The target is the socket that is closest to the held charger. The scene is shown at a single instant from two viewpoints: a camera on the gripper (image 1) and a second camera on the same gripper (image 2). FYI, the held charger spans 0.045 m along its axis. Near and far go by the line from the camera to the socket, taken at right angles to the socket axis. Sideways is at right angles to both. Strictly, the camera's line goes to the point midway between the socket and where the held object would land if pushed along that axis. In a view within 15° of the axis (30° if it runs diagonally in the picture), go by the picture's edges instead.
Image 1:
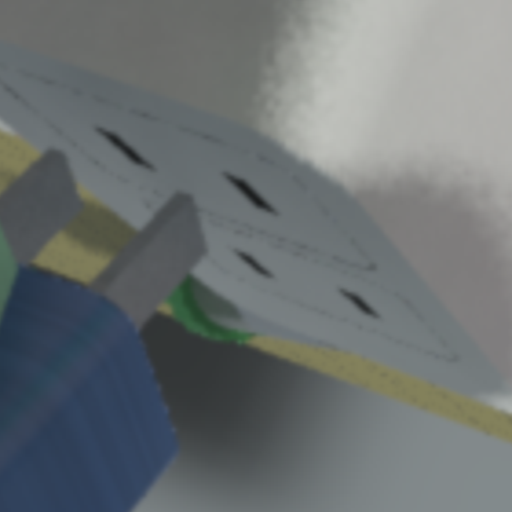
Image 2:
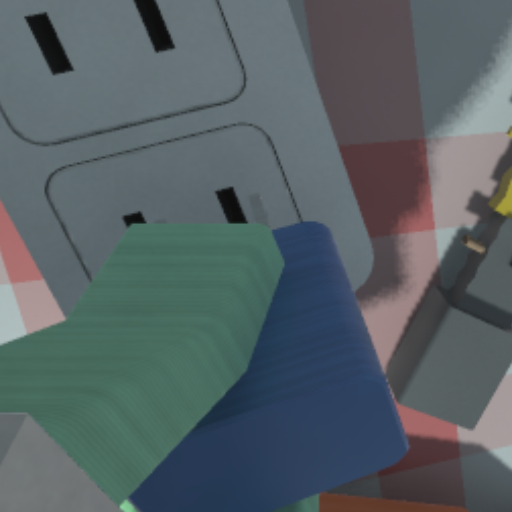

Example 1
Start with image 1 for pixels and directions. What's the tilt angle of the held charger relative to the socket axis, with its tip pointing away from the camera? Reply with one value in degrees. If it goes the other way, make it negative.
22
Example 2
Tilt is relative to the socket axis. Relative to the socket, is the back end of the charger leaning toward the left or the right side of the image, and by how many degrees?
Toward the left side, 13 degrees
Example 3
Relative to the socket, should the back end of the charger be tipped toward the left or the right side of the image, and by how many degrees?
Toward the right side, 13 degrees
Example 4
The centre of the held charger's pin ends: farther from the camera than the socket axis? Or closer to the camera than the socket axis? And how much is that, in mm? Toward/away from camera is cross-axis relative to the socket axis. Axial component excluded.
2.3 mm farther
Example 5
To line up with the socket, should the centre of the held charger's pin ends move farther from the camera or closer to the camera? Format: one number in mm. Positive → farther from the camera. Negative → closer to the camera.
-2.3
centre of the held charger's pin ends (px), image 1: (132, 196)
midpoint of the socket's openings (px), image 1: (187, 171)
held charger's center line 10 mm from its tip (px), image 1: (56, 274)
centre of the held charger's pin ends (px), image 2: (215, 221)
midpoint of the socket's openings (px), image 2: (188, 224)
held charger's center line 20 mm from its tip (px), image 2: (238, 316)
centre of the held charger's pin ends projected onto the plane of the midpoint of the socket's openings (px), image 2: (215, 215)
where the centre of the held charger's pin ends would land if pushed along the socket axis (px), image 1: (151, 159)
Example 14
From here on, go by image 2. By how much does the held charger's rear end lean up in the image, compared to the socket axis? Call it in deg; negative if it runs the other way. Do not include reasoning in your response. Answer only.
-25
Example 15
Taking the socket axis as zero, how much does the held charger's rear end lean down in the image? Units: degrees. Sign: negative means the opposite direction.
25
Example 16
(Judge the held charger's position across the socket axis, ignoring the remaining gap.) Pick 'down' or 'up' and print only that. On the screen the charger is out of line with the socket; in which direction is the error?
up
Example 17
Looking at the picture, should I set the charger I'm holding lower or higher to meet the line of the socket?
lower
